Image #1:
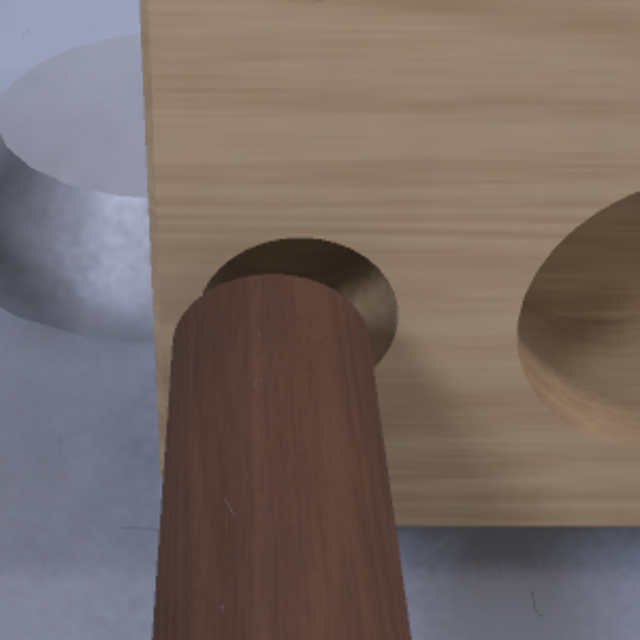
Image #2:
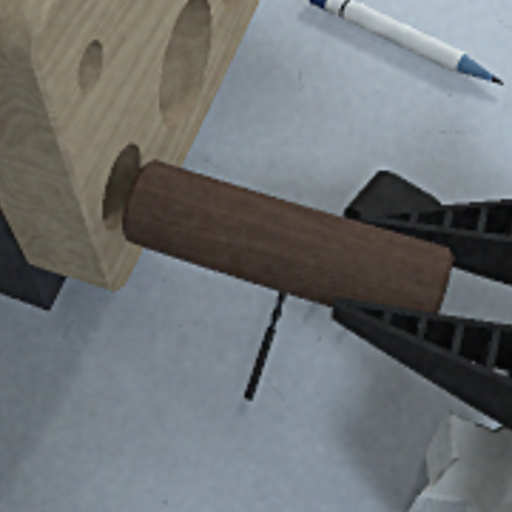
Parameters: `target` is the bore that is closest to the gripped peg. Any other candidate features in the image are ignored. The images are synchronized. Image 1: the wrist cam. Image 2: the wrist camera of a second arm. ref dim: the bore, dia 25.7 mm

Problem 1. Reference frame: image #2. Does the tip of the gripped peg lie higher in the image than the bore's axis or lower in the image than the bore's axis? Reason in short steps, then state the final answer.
Tip at (137, 199), bore at (122, 187)
Gap along the axis ≈ 6.4 mm
Pushed straight in, it lands at (116, 193)
Its miss has a component of 7.3 px down in the image
Scale that way ≈ 3.59 px/mm
Offset = 7.3 / 3.59 = 2.0 mm
Answer: Lower
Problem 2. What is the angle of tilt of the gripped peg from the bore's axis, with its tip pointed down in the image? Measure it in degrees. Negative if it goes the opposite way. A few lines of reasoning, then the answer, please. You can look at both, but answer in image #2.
Tip at (137, 199)
50 mm back along its center line: (313, 255)
If it were straight, that would be at (314, 247)
The difference has a component of 8.1 px down in the image
At about 3.81 px/mm, that's 8.1 / 3.81 = 2.1 mm
Its back end leans asin(2.1 / 50) = 2° that way, so its tip points up in the image
Answer: -2
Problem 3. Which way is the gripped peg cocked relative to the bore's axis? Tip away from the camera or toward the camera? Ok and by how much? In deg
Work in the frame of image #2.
Toward, 4°
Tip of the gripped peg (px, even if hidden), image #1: (270, 340)
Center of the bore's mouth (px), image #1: (297, 321)
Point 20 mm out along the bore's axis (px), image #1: (306, 434)
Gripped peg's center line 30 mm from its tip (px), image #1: (277, 555)
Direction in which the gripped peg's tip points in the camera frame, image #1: [0.00, -0.55, 0.84]
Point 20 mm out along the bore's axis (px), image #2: (189, 206)
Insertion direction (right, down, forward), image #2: [-0.95, -0.21, 0.23]
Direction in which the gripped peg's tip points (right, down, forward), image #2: [-0.95, -0.27, 0.18]
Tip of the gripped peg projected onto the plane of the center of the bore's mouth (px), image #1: (269, 307)
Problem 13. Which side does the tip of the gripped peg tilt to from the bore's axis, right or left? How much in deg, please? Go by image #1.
0°
